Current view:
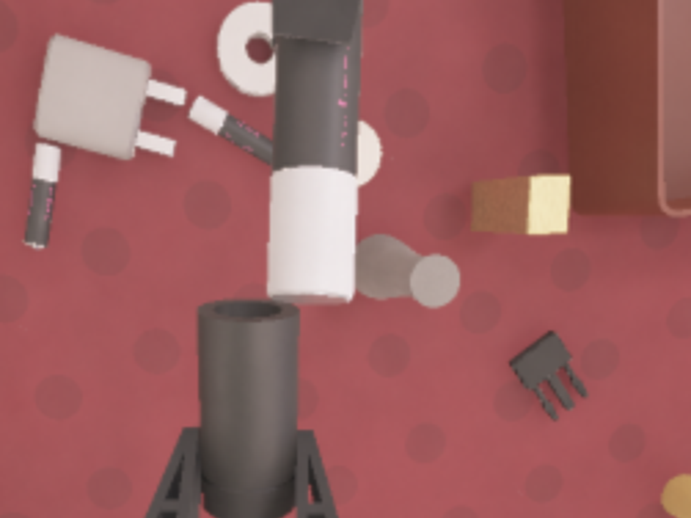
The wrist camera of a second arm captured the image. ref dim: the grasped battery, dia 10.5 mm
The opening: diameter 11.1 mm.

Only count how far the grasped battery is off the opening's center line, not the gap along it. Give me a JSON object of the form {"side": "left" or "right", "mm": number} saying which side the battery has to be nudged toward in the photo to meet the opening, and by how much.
{"side": "left", "mm": 8.6}
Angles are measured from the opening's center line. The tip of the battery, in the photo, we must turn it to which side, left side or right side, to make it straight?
right
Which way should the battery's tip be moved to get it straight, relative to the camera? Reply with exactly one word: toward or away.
away
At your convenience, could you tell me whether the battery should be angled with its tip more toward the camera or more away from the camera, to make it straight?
Away
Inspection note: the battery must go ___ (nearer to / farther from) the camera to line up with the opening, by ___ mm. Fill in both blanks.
Farther from, 28.4 mm
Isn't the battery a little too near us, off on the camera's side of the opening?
Yes
